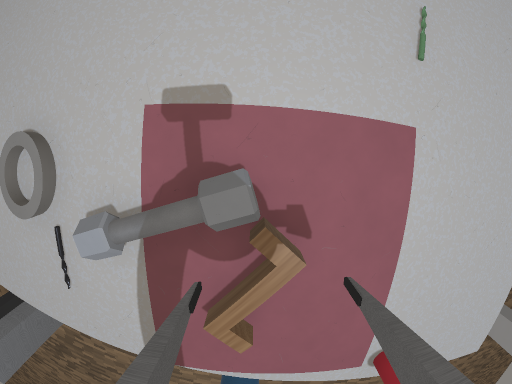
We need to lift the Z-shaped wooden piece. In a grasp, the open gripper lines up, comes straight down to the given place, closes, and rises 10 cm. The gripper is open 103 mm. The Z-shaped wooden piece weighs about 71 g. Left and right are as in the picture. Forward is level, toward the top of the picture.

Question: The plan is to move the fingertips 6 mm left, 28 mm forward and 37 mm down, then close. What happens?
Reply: The fingers miss it, and close on air.
